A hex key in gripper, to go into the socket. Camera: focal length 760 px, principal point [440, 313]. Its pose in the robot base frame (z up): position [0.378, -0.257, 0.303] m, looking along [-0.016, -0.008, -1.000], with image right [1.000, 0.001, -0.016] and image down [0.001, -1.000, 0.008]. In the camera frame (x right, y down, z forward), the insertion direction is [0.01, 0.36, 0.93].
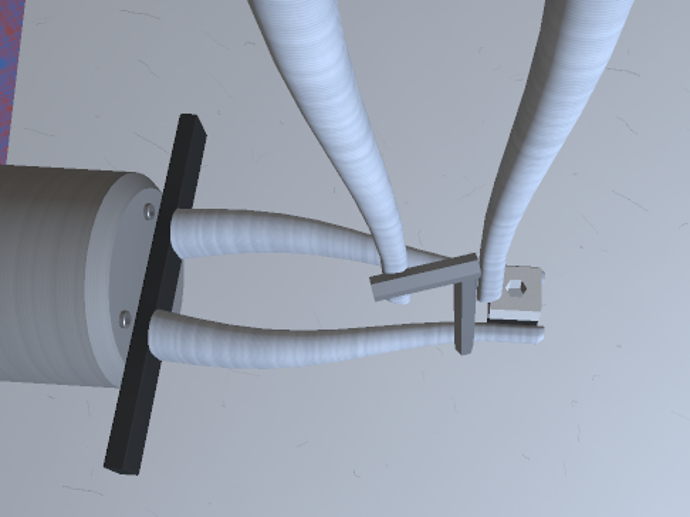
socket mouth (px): [516, 288]
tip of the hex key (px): [464, 347]
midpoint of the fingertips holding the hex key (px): [443, 297]
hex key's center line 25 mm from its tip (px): [464, 317]
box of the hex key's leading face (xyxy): [455, 338, 473, 355]
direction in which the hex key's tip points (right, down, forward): [0.02, 0.33, 0.94]
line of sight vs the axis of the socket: 23 degrees
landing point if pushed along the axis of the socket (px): [464, 347]
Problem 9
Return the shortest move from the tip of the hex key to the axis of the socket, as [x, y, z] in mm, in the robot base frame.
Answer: [15.0, 16.8, -6.6]
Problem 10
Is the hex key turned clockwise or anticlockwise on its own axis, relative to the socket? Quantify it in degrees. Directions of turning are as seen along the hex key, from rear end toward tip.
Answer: 17 degrees anticlockwise
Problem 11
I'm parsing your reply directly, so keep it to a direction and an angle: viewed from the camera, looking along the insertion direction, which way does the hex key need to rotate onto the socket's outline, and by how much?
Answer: clockwise 17°
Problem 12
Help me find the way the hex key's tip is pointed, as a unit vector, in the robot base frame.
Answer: [0.01, -0.34, -0.94]
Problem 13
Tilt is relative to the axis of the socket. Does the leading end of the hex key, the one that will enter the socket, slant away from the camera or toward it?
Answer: away
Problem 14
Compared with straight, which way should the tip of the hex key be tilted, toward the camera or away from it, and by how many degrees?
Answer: Toward the camera, 2°
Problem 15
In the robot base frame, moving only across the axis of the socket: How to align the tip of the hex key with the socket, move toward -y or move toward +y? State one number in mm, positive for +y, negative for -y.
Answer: 16.8
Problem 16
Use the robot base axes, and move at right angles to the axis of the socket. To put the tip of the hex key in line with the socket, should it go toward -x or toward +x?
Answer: +x
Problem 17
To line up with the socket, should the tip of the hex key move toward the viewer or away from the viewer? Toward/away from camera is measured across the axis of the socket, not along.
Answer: away
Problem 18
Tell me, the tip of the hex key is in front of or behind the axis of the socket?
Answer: in front
